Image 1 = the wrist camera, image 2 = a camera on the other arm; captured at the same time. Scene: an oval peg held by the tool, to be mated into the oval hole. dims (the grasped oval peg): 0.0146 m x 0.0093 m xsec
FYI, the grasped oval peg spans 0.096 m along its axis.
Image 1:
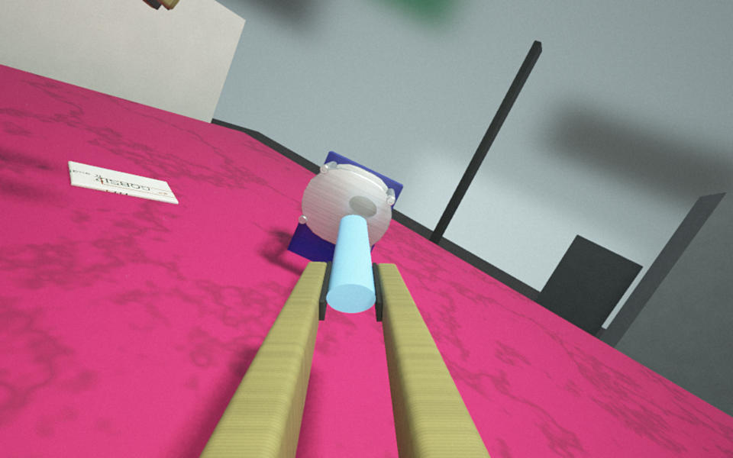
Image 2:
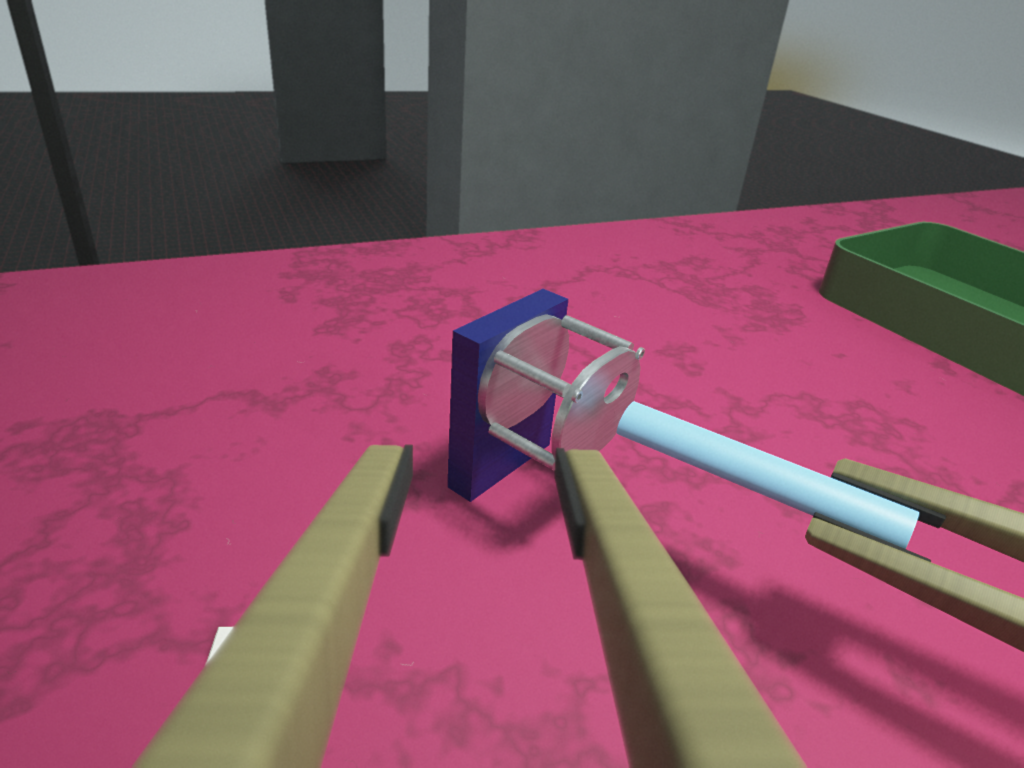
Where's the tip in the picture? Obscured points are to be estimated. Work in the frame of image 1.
(353, 223)
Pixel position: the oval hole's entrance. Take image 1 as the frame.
(362, 206)
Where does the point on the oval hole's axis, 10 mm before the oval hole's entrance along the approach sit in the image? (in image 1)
(361, 210)
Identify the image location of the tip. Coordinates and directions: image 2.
(626, 417)
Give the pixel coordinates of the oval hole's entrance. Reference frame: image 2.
(616, 387)
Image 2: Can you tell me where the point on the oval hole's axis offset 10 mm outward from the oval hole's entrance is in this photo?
(640, 399)
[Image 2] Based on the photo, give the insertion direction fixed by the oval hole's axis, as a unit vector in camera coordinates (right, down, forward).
[-0.77, -0.39, 0.51]
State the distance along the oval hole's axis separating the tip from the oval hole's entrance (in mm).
6.6
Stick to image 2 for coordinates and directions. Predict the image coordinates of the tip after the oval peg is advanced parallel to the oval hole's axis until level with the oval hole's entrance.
(610, 410)
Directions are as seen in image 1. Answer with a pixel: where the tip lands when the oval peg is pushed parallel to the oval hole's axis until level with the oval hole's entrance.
(354, 220)
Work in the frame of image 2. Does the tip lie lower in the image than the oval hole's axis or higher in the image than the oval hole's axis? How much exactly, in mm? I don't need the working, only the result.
8.3 mm lower
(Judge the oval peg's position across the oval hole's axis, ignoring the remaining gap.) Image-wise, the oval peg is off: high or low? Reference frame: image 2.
Low
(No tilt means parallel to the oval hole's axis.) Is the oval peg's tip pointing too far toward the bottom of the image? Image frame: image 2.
Yes
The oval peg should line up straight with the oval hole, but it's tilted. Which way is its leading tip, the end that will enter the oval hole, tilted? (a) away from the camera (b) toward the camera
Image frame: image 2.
b
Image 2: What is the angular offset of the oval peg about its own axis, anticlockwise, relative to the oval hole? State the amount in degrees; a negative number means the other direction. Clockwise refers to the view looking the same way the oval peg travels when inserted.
23
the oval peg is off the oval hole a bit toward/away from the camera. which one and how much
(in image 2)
away, 4.6 mm
